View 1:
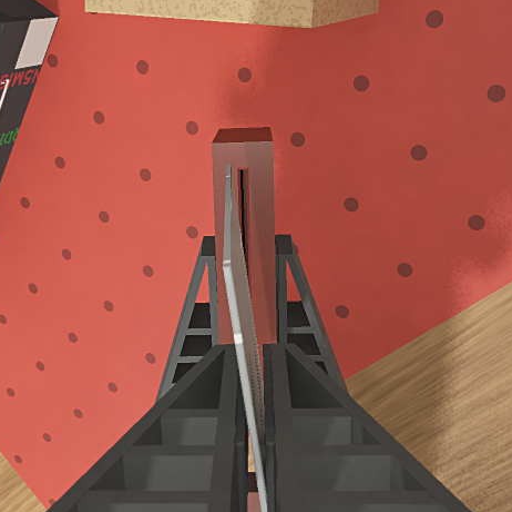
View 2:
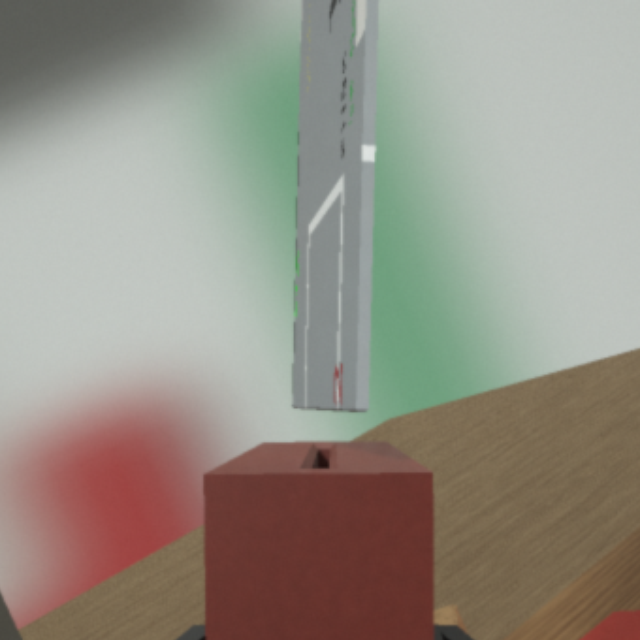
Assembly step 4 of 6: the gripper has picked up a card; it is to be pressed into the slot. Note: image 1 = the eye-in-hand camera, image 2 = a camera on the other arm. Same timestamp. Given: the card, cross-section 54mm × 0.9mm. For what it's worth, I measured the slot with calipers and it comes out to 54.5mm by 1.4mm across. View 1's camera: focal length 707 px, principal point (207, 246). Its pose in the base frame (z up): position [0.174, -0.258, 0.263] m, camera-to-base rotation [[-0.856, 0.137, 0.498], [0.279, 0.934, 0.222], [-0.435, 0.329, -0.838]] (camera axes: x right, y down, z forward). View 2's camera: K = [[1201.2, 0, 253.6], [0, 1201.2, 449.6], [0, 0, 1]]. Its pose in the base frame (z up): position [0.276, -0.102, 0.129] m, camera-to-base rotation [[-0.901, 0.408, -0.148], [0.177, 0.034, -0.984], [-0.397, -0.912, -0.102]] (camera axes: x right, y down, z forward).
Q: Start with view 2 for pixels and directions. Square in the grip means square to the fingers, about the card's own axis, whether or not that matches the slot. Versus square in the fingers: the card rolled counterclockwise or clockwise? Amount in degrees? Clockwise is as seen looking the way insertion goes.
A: counterclockwise, 7°

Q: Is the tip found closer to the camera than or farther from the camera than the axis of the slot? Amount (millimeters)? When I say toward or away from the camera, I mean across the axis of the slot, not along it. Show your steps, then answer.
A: View 2: tip at (321, 410), slot at (322, 452)
View 1: tip at (245, 275), slot at (246, 280)
Let g be the gap along the axis, d the offset away from view 2's camera, and s the offset to the right in view 2
s ≈ -0.1 mm
In view 2 it looks 4.0 mm out along the axis: 1.0 g + 0.04 d = 4.0
In view 1 it looks -1.3 mm out along the axis: 0.3 g - 0.95 d - 0.07 s = -1.3
Solving: g = 3.9 mm, d = 2.6 mm
So: farther, 2.6 mm

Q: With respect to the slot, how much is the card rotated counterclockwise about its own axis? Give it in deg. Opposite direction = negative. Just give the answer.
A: +7

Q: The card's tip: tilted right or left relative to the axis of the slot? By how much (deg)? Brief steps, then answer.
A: Tip at (321, 410)
30 mm back along its center line: (328, 85)
If it were straight, that would be at (318, 85)
The difference has a component of 10.8 px right
At about 10.83 px/mm, that's 10.8 / 10.83 = 1.0 mm
Its back end leans asin(1.0 / 30) = 2° that way, so its tip points left
So: left, 2°
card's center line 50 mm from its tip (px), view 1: (251, 358)
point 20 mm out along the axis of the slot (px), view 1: (245, 307)
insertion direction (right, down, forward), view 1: [0.06, -0.25, 0.97]
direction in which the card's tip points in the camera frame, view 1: [0.03, -0.25, 0.97]
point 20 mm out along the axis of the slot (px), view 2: (320, 232)
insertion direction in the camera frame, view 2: [0.01, 1.00, 0.04]
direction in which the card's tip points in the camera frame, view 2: [-0.02, 1.00, 0.04]
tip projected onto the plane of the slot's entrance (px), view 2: (321, 451)
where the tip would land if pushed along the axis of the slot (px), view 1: (245, 270)
